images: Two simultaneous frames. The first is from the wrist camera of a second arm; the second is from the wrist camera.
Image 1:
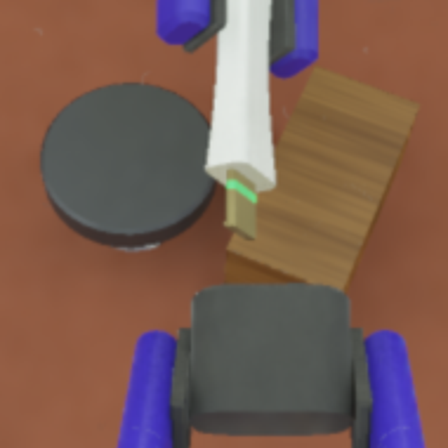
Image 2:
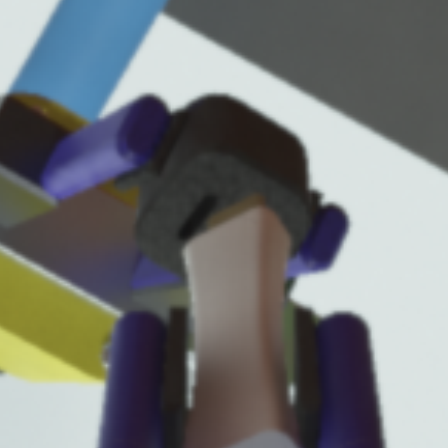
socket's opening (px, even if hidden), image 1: (243, 302)
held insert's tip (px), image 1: (240, 233)
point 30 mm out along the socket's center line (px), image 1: (244, 95)
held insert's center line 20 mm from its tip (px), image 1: (242, 108)
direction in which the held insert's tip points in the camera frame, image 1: [-0.01, 0.94, -0.33]
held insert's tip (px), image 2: (236, 209)
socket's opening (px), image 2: (197, 217)
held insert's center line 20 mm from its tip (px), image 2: (238, 302)
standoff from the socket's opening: 13 mm
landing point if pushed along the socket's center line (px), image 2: (236, 158)
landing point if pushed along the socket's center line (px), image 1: (240, 320)

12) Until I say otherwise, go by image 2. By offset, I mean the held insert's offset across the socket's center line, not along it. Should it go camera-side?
No.

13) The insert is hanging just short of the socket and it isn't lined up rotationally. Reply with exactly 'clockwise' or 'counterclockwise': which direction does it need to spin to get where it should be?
counterclockwise

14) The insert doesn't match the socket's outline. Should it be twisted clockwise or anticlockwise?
anticlockwise

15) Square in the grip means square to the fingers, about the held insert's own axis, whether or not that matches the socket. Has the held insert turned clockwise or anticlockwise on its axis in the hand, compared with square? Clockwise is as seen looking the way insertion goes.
anticlockwise

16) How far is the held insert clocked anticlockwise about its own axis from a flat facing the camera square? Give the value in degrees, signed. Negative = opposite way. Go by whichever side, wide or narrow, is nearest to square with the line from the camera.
29.5

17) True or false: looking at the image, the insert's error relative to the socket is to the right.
True

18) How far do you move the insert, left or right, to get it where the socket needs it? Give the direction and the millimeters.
5 mm left

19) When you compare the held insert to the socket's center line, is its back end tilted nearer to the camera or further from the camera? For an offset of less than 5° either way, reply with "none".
none

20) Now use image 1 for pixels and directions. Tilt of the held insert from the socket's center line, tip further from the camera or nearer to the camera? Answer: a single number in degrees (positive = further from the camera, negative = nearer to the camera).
-0.8

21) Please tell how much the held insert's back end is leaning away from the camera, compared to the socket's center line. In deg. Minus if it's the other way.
0.8
